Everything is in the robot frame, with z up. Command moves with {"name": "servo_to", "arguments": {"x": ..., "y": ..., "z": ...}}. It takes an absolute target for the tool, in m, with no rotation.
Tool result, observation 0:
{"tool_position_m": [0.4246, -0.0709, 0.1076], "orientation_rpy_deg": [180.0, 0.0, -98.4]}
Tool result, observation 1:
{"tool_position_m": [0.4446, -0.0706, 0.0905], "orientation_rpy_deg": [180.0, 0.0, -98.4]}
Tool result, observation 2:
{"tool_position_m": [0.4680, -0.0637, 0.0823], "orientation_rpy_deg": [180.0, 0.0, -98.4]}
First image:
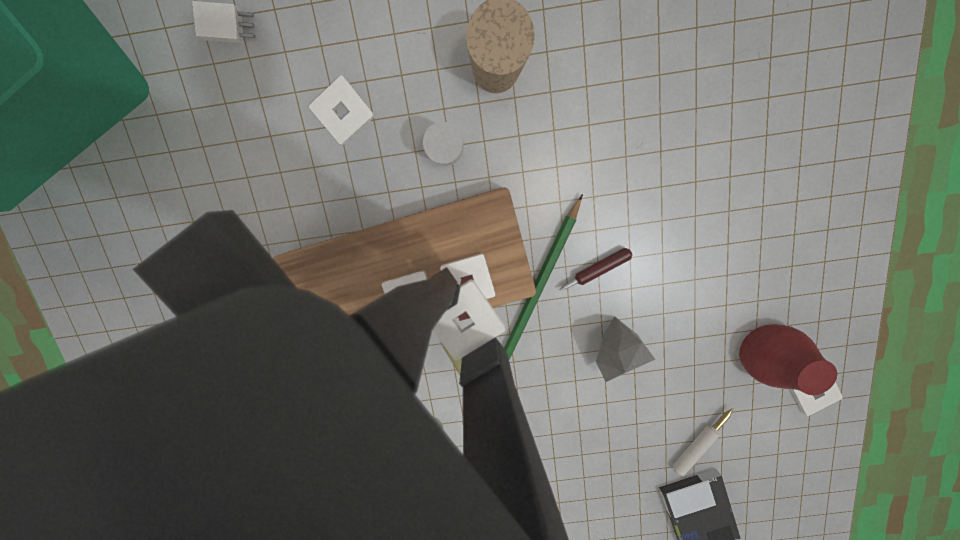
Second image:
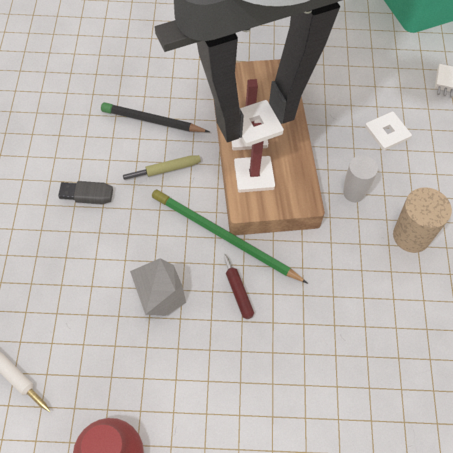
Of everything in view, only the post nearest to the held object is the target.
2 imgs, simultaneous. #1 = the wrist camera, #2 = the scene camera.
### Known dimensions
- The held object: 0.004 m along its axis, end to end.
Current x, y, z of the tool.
[0.4680, -0.0637, 0.0823]
